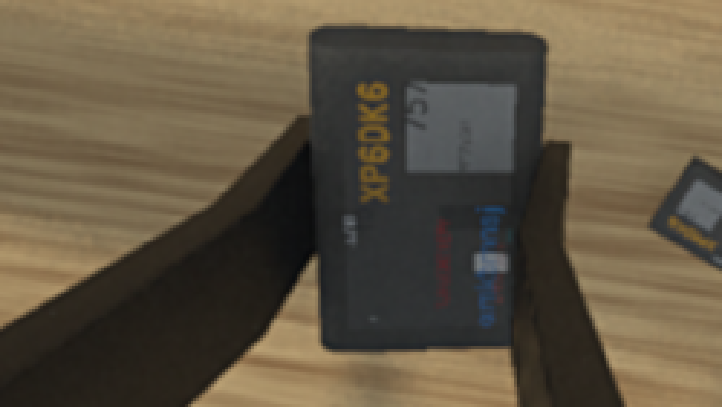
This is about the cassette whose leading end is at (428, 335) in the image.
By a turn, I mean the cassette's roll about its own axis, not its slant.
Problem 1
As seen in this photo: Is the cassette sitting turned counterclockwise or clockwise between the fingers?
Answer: counterclockwise
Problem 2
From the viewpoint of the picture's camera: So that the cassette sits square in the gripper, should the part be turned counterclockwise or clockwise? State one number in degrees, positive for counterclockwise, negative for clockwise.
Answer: -12
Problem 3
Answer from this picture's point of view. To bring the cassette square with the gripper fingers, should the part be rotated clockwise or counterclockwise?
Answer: clockwise
